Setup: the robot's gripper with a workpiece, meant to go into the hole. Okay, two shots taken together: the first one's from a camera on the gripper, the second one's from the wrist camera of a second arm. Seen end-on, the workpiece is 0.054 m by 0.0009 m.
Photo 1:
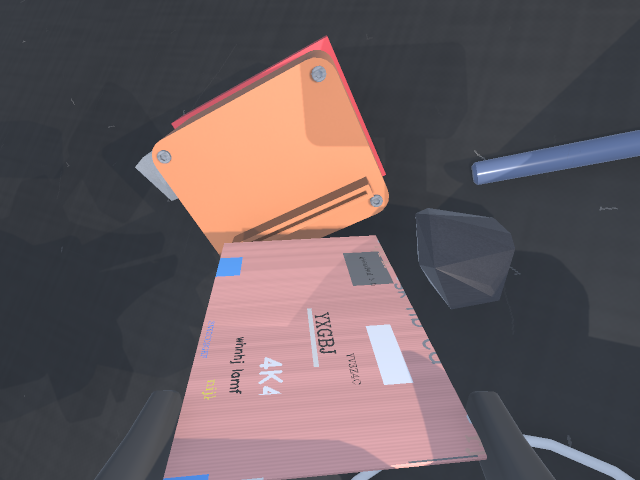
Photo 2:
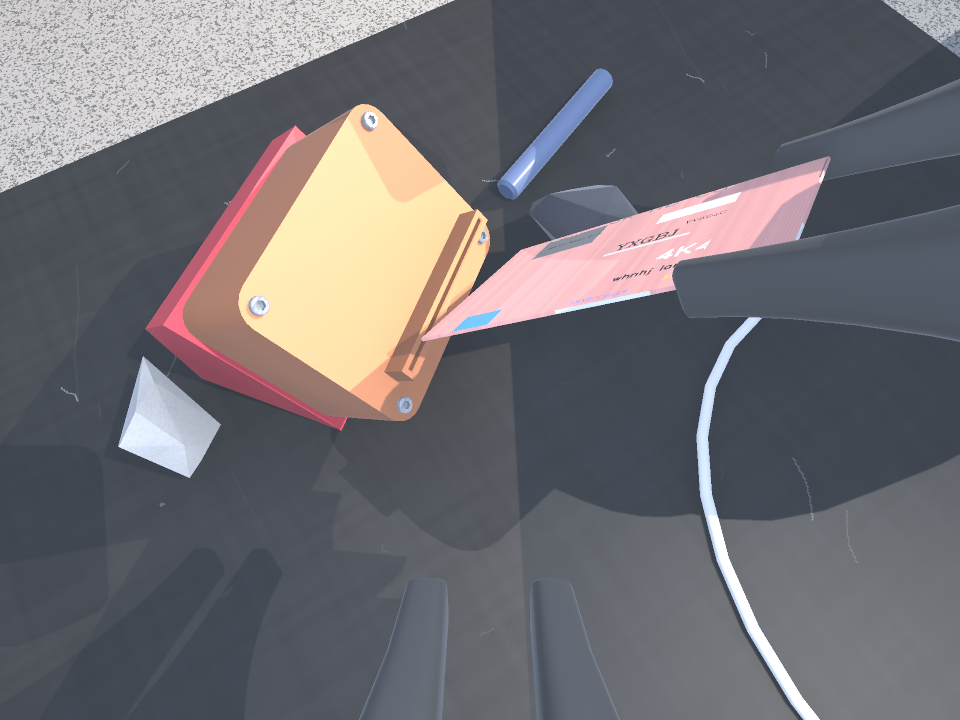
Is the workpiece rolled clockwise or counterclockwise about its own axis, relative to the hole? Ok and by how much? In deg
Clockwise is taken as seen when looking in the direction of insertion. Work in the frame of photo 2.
Clockwise, 26 degrees

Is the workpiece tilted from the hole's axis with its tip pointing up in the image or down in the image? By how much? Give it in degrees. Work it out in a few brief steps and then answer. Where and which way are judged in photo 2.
Tip at (476, 290)
50 mm back along its center line: (637, 248)
If it were straight, that would be at (632, 266)
The difference has a component of 17.0 px up in the image
At about 4.46 px/mm, that's 17.0 / 4.46 = 3.8 mm
Its rear end leans asin(3.8 / 50) = 4° that way, so its tip points down in the image
So: Down, 4 degrees

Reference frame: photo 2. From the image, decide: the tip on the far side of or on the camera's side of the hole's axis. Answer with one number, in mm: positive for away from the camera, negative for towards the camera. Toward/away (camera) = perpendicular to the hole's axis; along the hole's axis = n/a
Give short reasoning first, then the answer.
Photo 2: tip at (476, 290), hole at (447, 290)
Photo 1: tip at (301, 240), hole at (299, 222)
Let g be the gap along the axis, d the offset away from photo 2's camera, and s the offset downward in photo 2
s ≈ 1.5 mm
In photo 2 it looks 8.1 mm out along the axis: 0.67 g + 0.74 d = 8.1
In photo 1 it looks 1.2 mm across the axis (right is positive): 0.97 d - 0.25 s = 1.2
Solving: g = 10.3 mm, d = 1.6 mm
So: 1.6

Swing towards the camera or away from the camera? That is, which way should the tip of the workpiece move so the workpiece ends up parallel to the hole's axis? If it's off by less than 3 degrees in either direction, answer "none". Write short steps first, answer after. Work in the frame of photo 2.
If it were straight, the workpiece would be seen about 45° from end-on
It's seen about 49° from end-on
Its rear end leans 49 - 45 = 4° away from the camera, so its tip points towards the camera
So: Away

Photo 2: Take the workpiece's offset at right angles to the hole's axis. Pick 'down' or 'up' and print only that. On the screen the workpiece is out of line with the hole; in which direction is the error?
down

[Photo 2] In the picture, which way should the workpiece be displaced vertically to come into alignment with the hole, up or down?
Up
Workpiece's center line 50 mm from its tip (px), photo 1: (312, 331)
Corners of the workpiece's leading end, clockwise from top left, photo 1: (228, 242), (371, 235), (371, 237), (228, 245)
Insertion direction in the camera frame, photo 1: [0.01, -0.50, 0.86]
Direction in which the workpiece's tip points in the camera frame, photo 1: [-0.09, -0.46, 0.88]
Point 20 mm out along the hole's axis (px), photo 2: (496, 282)
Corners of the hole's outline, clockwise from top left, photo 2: (477, 220), (480, 223), (414, 368), (410, 365)
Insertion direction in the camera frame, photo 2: [-0.70, 0.03, 0.71]
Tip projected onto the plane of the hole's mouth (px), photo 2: (452, 294)
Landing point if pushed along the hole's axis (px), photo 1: (302, 227)
